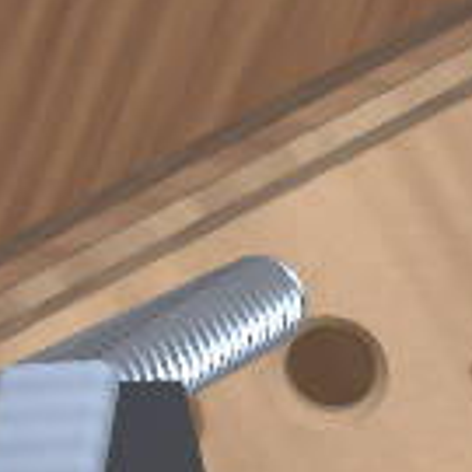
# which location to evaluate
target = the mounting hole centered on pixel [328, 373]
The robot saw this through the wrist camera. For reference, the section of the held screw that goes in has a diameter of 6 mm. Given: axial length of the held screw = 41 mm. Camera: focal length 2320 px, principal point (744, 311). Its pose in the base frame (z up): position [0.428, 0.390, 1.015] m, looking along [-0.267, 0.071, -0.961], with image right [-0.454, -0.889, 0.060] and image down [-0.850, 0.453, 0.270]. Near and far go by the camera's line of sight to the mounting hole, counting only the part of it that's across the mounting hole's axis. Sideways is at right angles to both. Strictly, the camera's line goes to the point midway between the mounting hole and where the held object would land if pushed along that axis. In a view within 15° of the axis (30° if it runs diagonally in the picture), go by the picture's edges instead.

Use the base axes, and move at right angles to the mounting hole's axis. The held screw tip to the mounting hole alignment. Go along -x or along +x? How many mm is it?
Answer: 9.1 mm -x

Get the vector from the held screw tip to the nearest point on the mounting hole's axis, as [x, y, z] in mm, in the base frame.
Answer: [-9.1, 2.8, 0.0]

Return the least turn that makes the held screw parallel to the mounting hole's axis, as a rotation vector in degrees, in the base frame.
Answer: [15, -10, 0]

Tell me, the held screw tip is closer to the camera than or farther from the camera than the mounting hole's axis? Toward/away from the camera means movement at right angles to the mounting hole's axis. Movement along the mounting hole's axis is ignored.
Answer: closer

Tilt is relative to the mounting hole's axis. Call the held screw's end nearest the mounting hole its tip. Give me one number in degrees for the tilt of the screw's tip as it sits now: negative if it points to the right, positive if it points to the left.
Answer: -17°

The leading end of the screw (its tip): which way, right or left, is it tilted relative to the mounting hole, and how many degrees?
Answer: Right, 17°
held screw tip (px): (264, 299)
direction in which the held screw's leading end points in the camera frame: [0.25, -0.23, 0.94]
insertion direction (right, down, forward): [-0.06, -0.27, 0.96]
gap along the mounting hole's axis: 15.1 mm
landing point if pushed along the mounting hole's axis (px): (295, 240)
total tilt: 18°
